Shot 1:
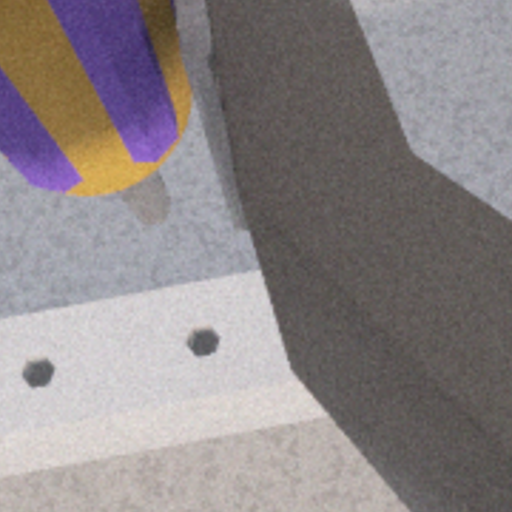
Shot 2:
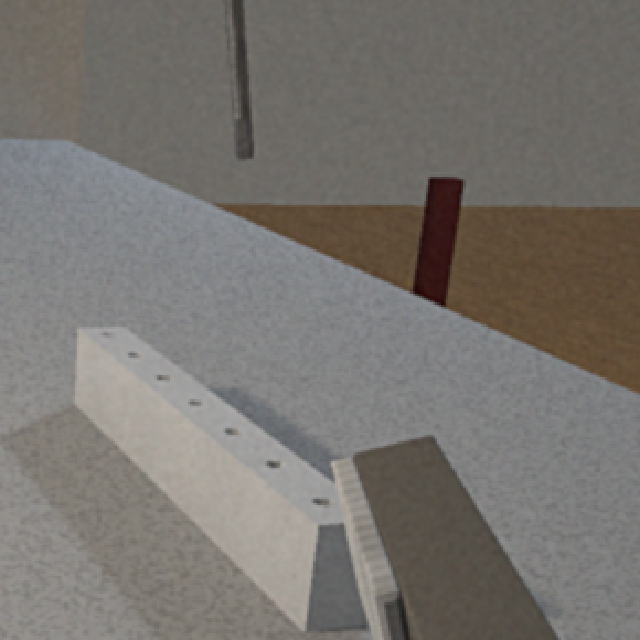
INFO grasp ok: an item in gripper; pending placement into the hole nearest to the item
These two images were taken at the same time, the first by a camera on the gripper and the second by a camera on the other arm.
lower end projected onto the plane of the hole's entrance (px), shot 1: (206, 368)
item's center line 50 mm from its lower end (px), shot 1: (100, 112)

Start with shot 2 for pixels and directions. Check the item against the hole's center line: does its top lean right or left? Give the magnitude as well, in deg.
left, 9°

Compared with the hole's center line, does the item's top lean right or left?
left
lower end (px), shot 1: (152, 206)
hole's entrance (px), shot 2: (233, 431)

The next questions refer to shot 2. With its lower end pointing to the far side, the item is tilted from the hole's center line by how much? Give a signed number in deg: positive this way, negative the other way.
4

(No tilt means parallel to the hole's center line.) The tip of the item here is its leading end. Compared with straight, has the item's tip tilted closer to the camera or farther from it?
Farther from the camera.
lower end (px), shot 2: (245, 158)
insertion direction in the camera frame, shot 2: [-0.06, 0.93, 0.35]

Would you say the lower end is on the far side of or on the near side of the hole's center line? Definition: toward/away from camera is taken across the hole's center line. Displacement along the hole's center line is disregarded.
near side

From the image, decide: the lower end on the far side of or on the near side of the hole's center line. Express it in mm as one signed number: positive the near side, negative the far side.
1.6
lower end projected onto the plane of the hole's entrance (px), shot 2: (219, 432)
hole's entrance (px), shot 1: (203, 339)
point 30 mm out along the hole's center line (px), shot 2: (244, 323)
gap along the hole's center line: 72.1 mm
